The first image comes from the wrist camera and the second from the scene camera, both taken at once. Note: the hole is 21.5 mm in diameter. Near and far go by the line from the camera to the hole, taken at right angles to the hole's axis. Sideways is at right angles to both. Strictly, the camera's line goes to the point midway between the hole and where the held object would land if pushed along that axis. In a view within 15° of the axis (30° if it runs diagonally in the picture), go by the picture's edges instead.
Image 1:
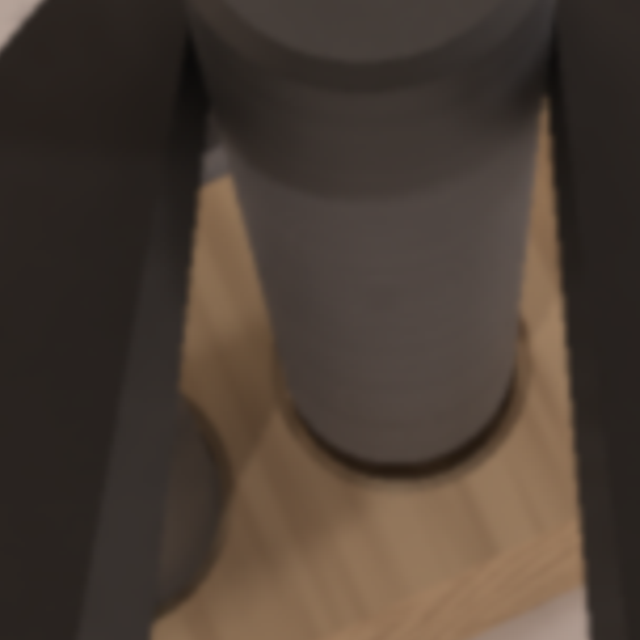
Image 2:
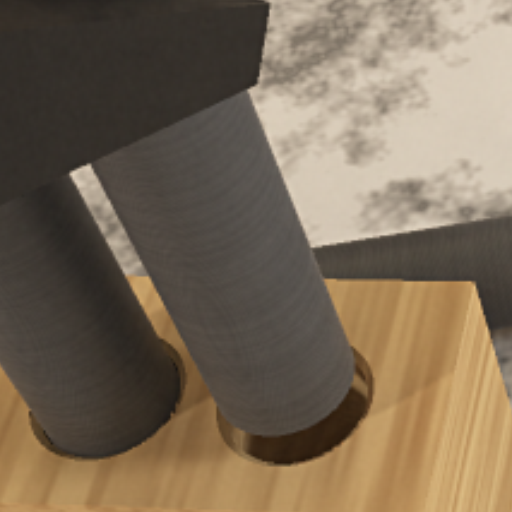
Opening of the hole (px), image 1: (401, 361)
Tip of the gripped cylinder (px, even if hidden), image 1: (398, 349)
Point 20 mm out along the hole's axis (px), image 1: (397, 304)
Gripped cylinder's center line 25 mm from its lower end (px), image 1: (392, 273)
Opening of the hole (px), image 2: (295, 398)
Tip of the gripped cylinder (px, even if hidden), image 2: (287, 381)
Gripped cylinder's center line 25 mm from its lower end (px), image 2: (239, 277)
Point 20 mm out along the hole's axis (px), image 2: (258, 319)
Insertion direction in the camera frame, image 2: [0.08, 0.64, 0.76]
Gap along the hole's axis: 4.3 mm
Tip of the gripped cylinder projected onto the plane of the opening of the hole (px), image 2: (294, 397)
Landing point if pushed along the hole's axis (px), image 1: (399, 360)
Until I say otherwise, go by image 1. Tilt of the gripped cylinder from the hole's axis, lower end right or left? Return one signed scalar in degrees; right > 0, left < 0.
0
